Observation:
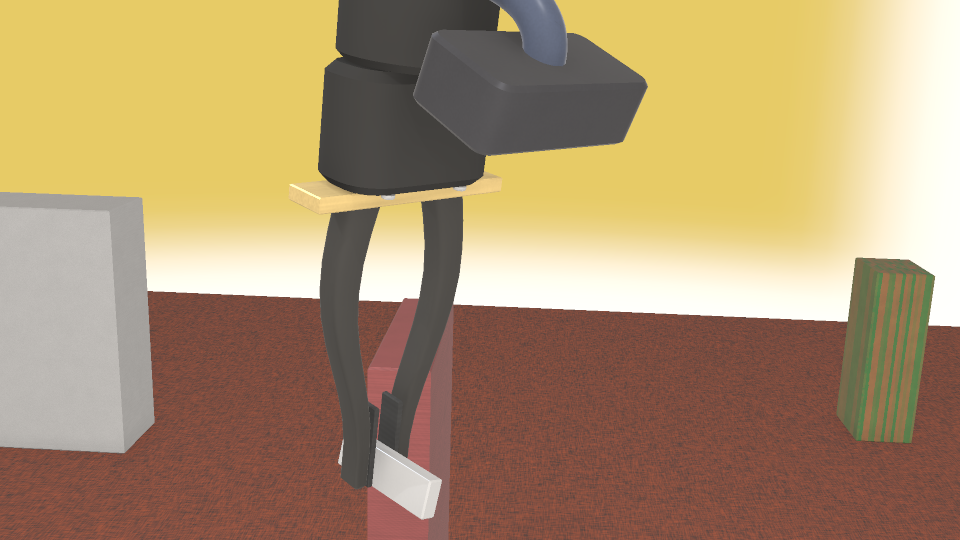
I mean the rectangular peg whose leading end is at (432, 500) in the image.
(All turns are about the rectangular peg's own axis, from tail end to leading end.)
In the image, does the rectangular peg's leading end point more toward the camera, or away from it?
Toward

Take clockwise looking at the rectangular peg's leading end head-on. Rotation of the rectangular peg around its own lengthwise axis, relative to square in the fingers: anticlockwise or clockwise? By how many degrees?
Clockwise, 12°

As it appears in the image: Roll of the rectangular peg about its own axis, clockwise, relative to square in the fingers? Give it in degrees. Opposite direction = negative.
12
